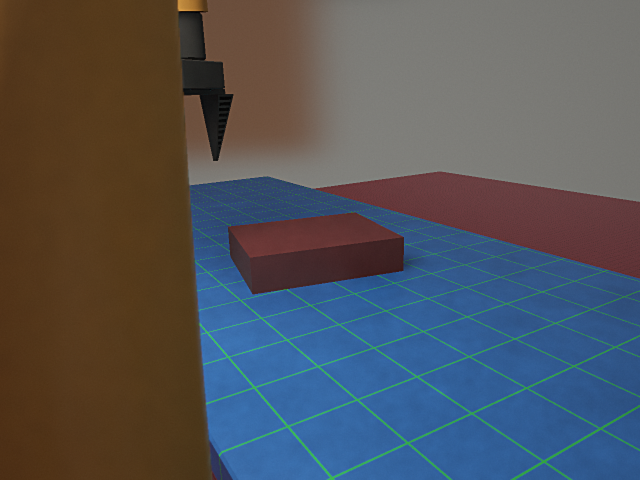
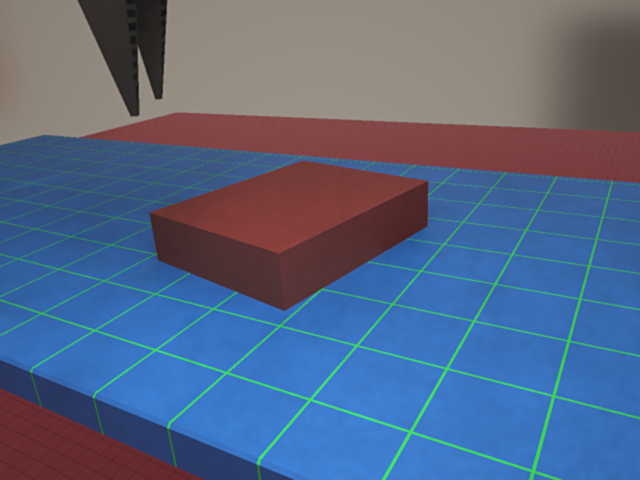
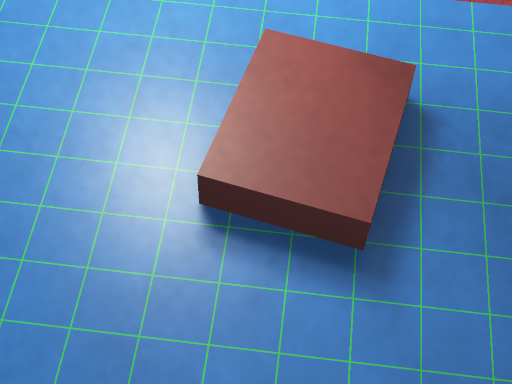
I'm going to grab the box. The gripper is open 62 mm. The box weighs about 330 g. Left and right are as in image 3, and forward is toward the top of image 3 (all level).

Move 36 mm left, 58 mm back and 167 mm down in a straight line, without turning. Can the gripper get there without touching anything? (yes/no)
no
